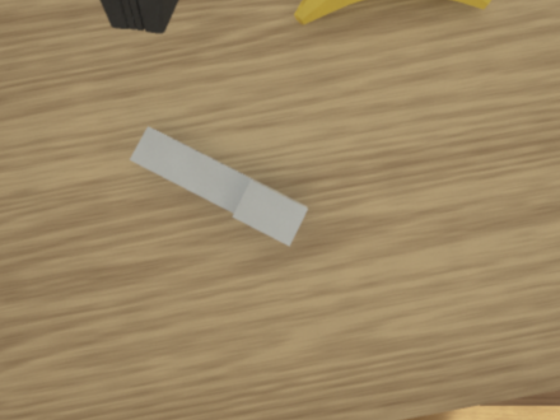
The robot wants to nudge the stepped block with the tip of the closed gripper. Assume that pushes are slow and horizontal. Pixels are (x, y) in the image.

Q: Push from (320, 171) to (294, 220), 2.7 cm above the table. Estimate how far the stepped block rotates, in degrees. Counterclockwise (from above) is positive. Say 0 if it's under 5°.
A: -18

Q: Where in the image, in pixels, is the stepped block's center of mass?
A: (233, 191)
